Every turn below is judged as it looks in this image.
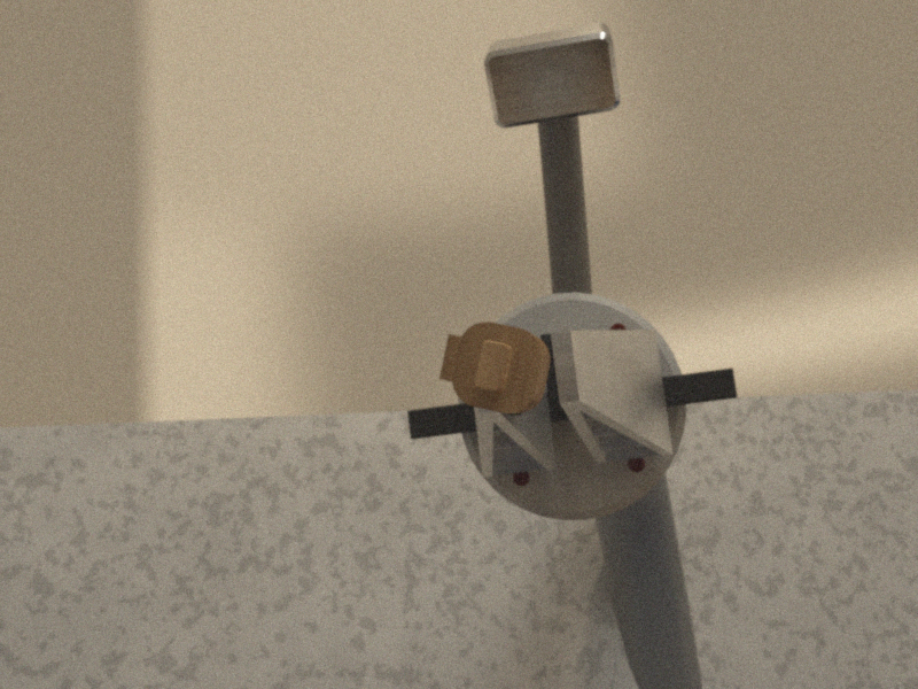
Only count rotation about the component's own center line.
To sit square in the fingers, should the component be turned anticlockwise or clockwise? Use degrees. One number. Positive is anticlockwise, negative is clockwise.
19
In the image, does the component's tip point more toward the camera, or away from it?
Toward
